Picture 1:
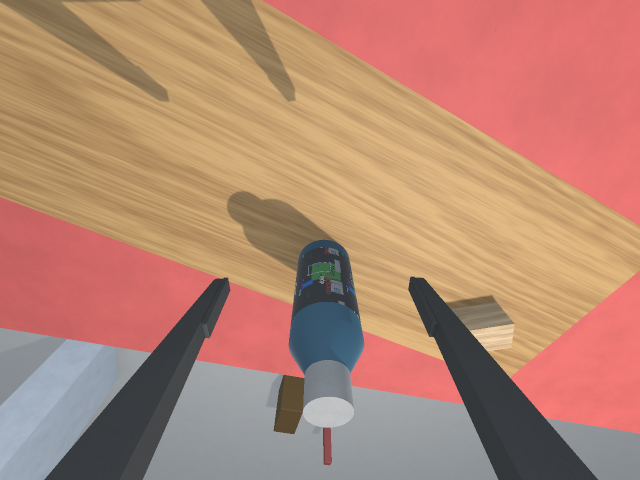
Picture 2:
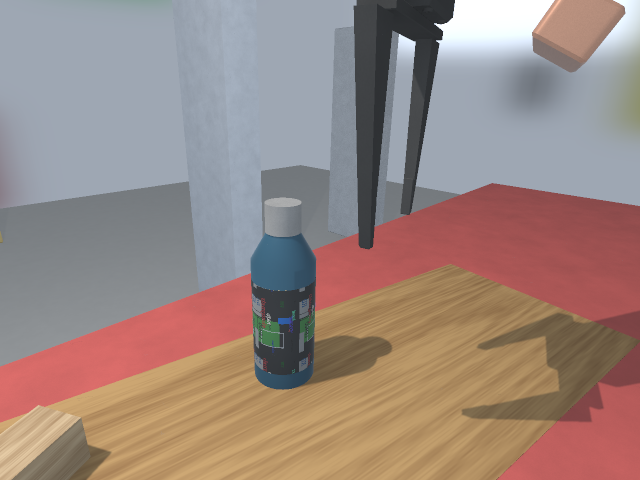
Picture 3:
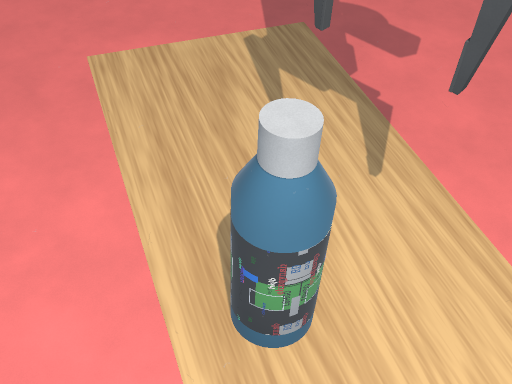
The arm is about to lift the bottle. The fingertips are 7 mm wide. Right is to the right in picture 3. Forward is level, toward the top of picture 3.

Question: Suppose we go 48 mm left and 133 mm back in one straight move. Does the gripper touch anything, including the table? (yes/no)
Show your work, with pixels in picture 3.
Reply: Path of the gripper's tip: (384, 57) to (309, 258)
Height above the table: 145 mm to 145 mm
After 80 mm, a finger hits the bottle at (276, 100).
Answer: yes
